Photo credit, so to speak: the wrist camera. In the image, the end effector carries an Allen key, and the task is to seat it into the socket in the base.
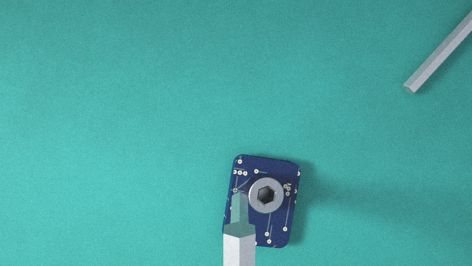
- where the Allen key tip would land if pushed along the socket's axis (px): (236, 196)
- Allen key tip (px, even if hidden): (239, 199)
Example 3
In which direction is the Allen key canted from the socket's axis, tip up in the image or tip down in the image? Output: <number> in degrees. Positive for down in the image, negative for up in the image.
-10
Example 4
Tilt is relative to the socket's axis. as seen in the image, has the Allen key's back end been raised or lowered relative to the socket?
it's been lowered.
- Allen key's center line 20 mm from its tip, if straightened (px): (249, 211)
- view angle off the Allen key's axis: 23°
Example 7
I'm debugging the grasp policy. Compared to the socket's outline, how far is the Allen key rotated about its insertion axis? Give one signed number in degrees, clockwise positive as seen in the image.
-10°
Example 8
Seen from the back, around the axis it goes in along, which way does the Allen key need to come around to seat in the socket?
Clockwise
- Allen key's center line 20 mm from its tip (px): (239, 221)
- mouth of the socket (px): (266, 195)
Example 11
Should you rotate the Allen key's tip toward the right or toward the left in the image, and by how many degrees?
Toward the left, 11°
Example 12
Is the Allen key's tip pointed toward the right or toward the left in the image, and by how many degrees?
Toward the right, 11°
